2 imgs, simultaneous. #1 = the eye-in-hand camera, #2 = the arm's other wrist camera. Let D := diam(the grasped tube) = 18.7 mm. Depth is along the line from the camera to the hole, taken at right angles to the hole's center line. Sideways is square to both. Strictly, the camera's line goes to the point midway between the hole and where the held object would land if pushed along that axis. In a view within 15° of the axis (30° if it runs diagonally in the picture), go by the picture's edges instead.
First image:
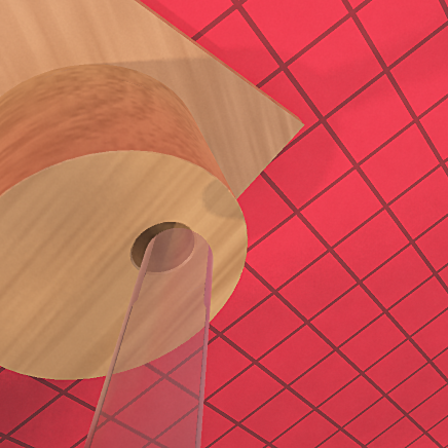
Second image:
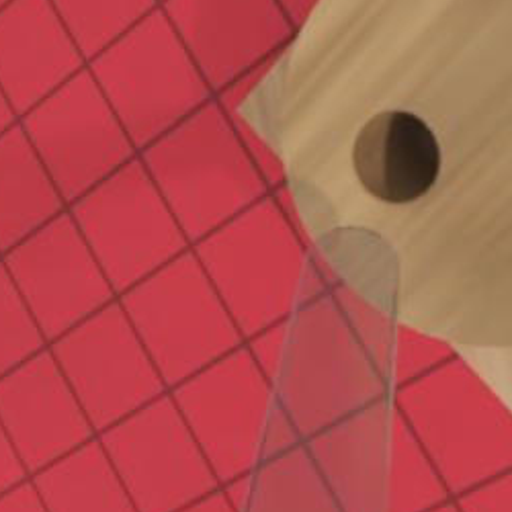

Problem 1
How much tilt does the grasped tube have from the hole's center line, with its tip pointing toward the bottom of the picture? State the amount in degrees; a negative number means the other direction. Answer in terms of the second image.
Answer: -24
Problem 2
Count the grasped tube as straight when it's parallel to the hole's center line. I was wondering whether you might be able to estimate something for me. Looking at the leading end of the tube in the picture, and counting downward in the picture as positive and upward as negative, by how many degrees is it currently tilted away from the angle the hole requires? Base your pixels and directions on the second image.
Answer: -24°
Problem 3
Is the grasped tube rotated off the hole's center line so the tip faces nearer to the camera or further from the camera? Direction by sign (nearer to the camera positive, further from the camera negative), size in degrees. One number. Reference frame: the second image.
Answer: -7
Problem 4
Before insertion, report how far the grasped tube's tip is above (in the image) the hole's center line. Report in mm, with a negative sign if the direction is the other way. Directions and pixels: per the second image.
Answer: -15.9
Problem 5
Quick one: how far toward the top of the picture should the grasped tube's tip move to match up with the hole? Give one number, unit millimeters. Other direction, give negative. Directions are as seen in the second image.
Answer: 15.9
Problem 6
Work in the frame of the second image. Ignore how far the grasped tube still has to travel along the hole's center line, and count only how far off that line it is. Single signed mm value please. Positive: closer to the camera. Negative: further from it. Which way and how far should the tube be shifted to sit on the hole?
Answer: 8.5
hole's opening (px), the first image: (164, 248)
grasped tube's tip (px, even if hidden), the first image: (179, 258)
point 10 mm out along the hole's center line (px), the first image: (171, 271)
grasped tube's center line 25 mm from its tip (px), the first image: (169, 309)
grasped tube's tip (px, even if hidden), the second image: (352, 265)
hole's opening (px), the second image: (394, 156)
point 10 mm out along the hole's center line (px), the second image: (377, 163)
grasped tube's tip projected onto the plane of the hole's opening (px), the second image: (395, 237)
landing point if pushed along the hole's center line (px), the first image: (160, 204)
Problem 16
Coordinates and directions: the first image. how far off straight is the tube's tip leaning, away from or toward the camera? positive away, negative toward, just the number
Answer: +22°
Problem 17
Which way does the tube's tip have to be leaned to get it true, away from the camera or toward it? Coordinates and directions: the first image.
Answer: Toward
